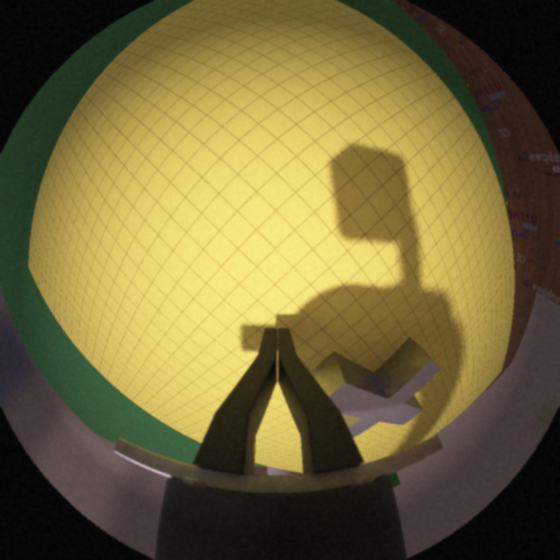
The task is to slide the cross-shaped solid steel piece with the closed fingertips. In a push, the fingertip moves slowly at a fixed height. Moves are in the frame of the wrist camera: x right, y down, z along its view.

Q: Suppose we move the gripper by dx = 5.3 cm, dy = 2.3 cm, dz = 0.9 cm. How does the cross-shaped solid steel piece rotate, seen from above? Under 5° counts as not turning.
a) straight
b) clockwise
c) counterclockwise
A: b

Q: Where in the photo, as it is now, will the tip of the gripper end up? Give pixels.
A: (367, 370)

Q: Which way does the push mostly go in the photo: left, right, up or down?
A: right

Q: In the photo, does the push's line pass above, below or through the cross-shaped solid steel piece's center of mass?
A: Above it
